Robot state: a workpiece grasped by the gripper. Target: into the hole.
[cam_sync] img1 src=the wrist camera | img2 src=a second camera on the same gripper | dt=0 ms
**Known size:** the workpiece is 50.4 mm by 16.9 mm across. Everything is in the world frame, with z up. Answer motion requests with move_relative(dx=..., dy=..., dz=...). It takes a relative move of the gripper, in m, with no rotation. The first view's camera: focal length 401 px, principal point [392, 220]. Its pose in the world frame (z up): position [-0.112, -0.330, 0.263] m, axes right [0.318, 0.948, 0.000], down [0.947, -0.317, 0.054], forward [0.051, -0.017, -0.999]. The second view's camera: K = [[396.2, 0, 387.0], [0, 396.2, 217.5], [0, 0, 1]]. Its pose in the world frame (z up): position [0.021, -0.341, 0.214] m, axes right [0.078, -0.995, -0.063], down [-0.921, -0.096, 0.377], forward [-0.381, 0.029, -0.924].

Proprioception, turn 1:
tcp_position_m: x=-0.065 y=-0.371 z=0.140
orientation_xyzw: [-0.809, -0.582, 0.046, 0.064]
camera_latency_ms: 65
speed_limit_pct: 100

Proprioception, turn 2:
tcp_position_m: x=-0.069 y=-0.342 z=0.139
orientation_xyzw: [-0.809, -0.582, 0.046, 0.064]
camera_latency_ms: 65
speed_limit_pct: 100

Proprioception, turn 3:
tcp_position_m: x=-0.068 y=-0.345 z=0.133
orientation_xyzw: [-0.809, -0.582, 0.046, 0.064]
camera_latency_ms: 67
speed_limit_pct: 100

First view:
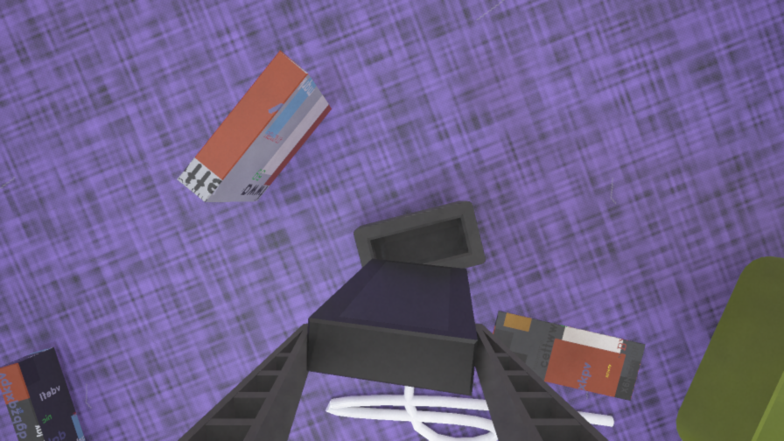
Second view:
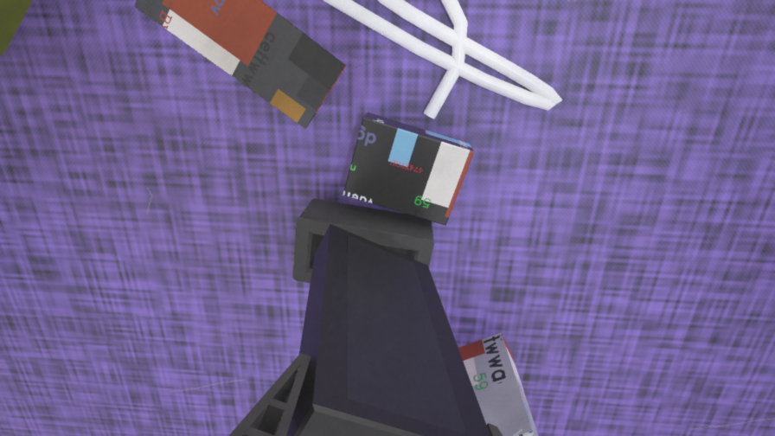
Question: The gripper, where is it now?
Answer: x=-0.068 y=-0.345 z=0.133
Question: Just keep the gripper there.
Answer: move_relative(dx=0.000, dy=0.000, dz=0.000)
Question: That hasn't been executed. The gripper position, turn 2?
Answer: x=-0.069 y=-0.342 z=0.139
